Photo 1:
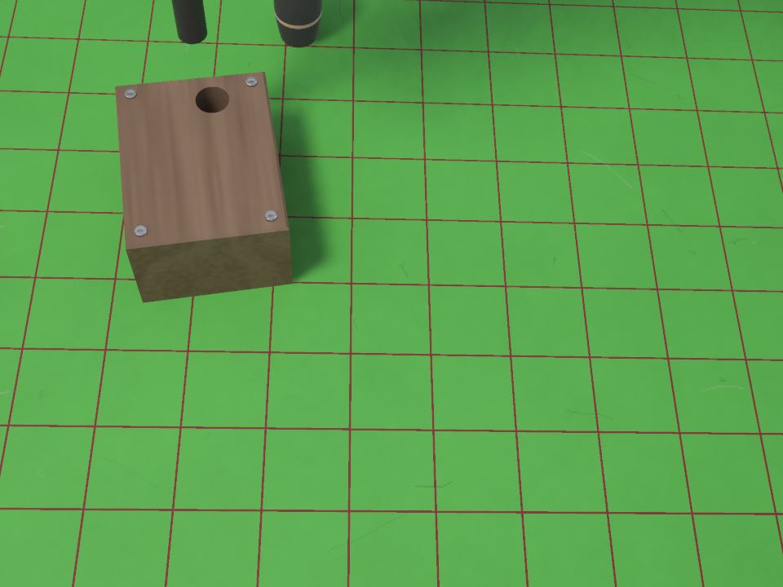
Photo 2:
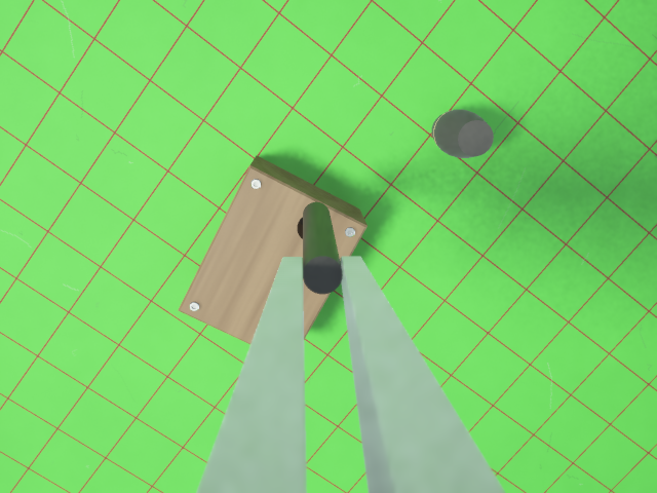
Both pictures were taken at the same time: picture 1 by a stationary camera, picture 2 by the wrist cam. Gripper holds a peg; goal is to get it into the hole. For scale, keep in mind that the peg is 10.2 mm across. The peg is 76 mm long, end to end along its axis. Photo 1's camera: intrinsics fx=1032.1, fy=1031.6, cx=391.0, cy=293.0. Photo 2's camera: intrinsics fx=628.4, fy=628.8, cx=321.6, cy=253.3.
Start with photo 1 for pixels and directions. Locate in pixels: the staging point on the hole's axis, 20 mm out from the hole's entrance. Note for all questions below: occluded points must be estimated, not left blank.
[206, 61]

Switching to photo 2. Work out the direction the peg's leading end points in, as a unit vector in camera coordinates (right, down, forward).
[-0.03, -0.26, 0.97]

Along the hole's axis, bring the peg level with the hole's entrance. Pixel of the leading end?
[315, 203]

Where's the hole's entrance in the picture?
[311, 228]

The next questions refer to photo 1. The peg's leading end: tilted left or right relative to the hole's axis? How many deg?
0°

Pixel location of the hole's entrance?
[212, 99]

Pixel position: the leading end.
[192, 33]

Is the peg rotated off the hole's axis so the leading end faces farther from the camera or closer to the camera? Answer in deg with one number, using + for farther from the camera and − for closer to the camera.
0

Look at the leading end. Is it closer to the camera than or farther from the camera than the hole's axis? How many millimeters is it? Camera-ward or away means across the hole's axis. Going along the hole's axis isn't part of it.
Farther, 9.8 mm

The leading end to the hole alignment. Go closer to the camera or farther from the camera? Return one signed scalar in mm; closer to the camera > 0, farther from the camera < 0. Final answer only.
+9.8

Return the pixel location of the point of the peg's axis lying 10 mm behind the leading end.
[189, 11]

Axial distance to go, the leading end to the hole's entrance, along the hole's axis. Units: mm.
24.1 mm

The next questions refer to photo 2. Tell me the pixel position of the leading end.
[316, 215]

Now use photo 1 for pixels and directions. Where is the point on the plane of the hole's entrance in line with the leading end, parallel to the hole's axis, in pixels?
[199, 79]

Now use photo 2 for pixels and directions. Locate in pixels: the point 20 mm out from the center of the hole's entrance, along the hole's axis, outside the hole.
[312, 239]

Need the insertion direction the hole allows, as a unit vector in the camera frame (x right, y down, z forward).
[-0.03, -0.26, 0.97]
